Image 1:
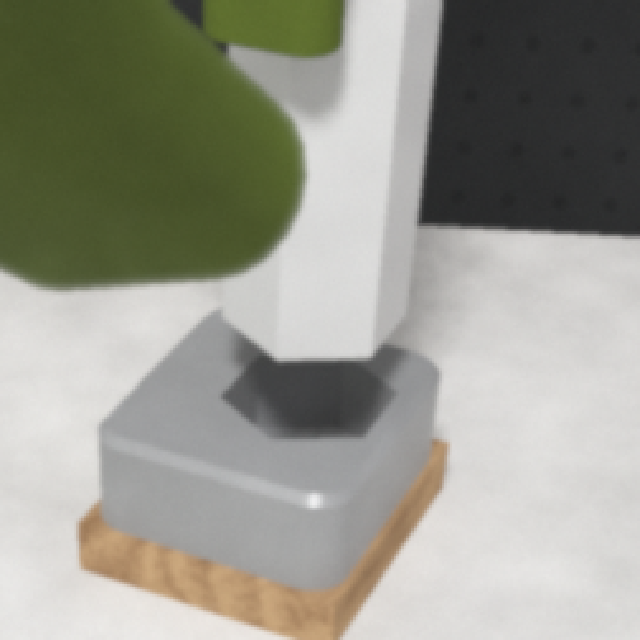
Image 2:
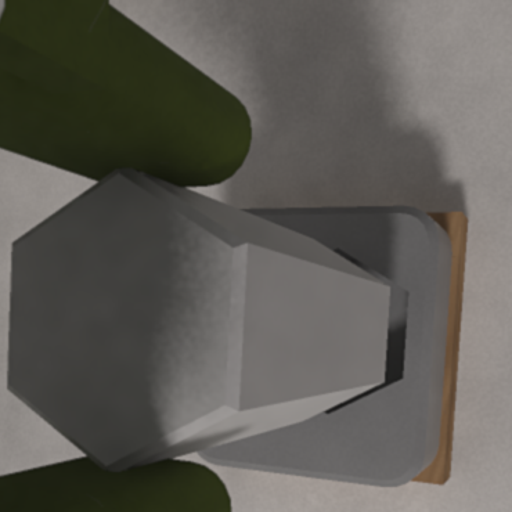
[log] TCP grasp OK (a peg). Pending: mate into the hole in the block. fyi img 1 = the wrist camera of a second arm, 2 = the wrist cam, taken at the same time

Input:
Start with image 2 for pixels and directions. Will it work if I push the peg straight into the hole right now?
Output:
Yes. It's lined up and straight, so guide it straight in.
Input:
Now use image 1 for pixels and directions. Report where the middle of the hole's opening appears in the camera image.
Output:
[309, 394]
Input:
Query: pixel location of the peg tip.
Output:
[314, 321]
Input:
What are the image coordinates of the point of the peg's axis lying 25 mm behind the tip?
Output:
[322, 202]
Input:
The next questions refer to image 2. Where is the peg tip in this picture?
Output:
[309, 330]
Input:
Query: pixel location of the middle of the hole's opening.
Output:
[332, 331]
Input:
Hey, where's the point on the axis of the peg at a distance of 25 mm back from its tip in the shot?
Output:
[267, 328]
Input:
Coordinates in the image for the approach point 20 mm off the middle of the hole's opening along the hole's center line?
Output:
[305, 330]
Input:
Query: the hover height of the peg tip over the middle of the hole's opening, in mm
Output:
17.2 mm
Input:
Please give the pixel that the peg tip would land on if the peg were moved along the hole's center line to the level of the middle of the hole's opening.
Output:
[332, 331]
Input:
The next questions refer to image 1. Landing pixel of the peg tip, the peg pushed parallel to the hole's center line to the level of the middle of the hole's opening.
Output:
[309, 394]
